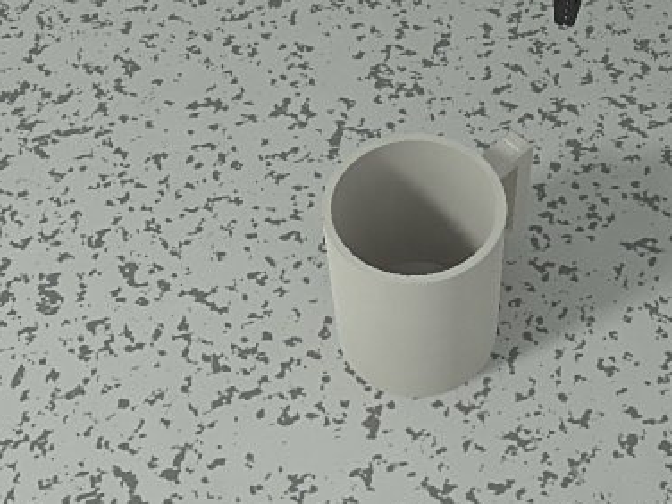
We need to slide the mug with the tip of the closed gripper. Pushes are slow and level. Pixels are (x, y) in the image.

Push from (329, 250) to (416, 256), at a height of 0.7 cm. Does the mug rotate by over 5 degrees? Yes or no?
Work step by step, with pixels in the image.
In the image, it goes mostly right.
The center of mass is at (426, 269). Projected to the push's height, it's at (427, 309).
The push's line passes above the center of mass.
Pushing right, above the center of mass, turns it clockwise.
Answer: Yes
